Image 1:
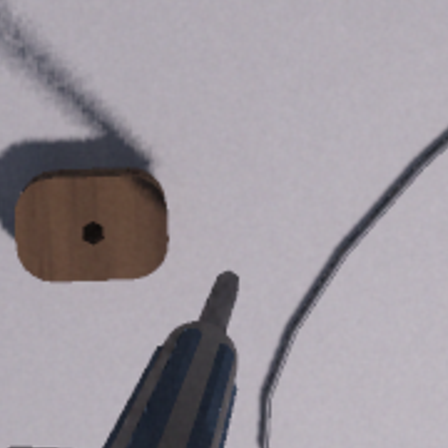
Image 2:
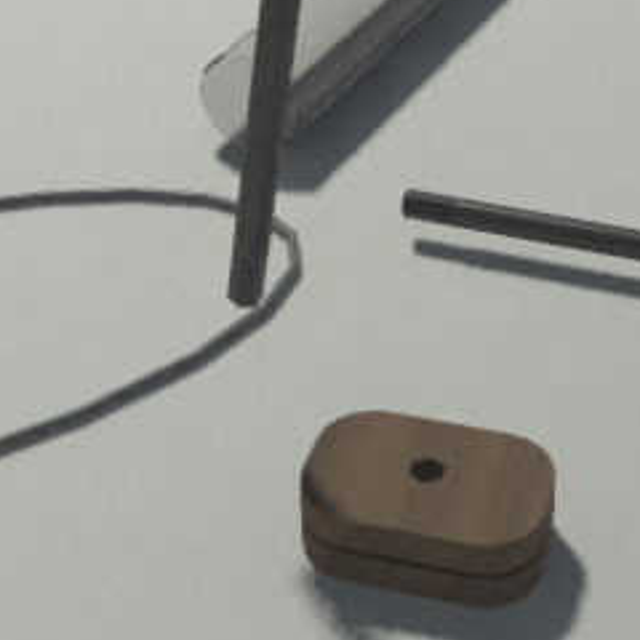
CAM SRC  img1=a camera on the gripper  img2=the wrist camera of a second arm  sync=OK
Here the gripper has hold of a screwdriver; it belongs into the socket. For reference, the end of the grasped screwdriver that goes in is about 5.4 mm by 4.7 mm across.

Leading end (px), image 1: (228, 281)
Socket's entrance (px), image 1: (93, 233)
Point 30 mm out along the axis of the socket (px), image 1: (87, 266)
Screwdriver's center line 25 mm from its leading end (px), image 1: (218, 309)
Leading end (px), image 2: (244, 298)
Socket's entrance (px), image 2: (427, 470)
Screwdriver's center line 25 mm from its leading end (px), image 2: (260, 167)
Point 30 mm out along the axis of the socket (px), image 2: (427, 303)
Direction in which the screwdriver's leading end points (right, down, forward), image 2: [-0.11, 0.79, 0.60]
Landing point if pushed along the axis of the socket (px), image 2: (250, 405)
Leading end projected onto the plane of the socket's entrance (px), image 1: (220, 257)
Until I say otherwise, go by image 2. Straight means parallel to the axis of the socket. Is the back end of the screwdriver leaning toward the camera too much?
Yes
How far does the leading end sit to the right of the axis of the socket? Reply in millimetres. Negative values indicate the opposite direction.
-26
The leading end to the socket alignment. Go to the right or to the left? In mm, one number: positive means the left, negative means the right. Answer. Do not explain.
-26
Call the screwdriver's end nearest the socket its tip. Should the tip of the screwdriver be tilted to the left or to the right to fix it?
The tip should be tilted to the right.
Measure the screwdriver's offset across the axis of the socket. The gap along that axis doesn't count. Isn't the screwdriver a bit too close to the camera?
No
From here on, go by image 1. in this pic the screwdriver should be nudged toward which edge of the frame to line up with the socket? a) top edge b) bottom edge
a
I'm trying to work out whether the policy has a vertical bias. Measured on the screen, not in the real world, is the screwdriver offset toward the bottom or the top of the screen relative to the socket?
Bottom
